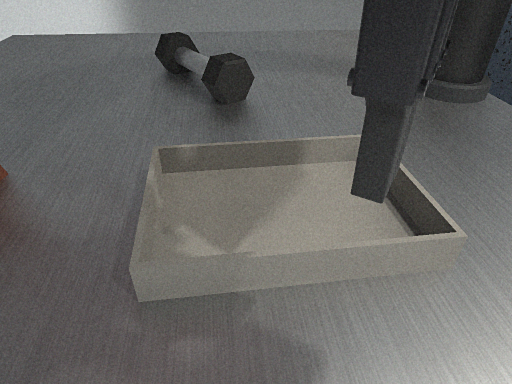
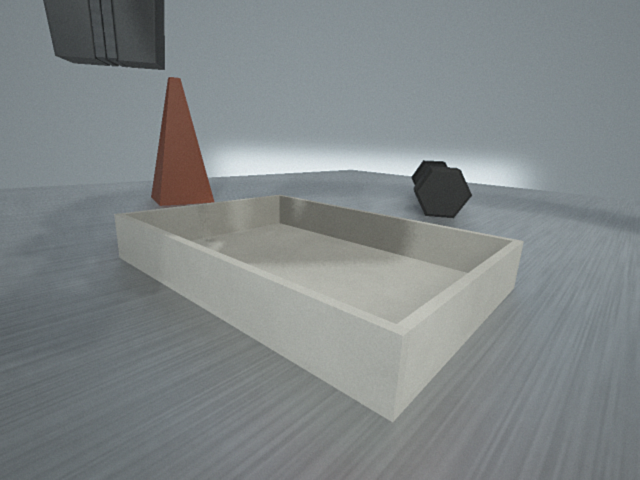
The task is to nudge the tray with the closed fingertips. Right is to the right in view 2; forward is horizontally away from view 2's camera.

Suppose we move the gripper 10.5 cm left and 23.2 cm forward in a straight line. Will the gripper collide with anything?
No
